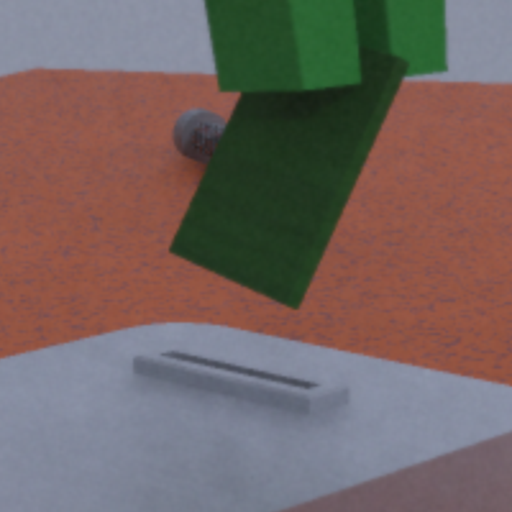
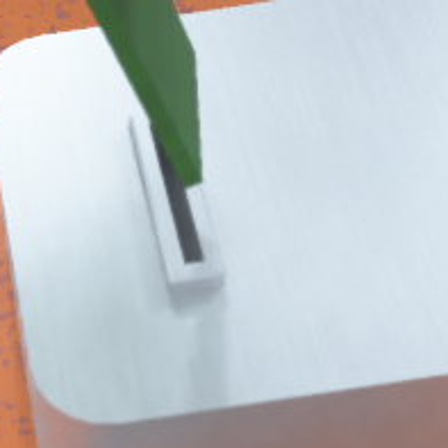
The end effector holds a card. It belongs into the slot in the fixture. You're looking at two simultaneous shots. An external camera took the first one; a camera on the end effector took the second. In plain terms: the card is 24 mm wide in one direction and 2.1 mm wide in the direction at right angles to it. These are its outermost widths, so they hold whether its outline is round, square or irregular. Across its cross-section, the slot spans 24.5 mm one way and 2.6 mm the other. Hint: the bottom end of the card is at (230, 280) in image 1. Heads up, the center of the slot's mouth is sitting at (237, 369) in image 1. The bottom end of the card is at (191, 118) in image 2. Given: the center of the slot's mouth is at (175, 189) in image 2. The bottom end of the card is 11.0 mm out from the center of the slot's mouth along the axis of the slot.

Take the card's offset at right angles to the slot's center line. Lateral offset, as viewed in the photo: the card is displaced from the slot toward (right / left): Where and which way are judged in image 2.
Right
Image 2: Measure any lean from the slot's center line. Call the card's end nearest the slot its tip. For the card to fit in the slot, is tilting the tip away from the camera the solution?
Yes
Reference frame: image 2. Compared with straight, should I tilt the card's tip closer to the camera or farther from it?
Farther from the camera.
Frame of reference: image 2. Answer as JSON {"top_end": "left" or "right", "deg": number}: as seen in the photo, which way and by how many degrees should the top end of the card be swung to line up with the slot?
{"top_end": "right", "deg": 28.6}
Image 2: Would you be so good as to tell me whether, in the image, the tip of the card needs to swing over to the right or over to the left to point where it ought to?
It needs to swing 28.6° over to the left.
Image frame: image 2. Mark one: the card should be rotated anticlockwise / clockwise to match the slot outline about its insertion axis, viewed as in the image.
anticlockwise
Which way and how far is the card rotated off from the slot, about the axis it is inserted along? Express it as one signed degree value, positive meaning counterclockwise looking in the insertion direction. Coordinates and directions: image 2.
-9.0°
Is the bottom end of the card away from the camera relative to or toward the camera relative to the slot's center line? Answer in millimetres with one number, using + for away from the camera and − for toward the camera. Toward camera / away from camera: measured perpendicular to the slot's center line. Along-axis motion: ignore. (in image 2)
+0.3
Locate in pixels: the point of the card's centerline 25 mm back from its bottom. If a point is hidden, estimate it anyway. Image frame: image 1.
(316, 92)
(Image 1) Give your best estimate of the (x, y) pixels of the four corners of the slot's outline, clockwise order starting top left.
(158, 354), (172, 351), (321, 384), (307, 389)
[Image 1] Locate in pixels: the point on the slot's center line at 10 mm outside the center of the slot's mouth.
(235, 287)
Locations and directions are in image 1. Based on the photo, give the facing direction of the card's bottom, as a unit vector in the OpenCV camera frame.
[-0.43, 0.89, -0.13]
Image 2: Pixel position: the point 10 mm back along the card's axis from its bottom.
(156, 47)
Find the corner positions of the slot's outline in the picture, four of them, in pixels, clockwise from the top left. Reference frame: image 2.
(148, 123), (167, 120), (205, 261), (184, 264)
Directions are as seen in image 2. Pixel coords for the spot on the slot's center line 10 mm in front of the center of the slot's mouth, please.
(182, 127)
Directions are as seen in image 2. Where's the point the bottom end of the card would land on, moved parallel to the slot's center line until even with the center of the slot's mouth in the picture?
(182, 188)
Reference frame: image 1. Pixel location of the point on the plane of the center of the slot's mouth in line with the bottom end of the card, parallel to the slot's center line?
(231, 370)
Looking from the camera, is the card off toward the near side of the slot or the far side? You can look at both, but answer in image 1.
Near side
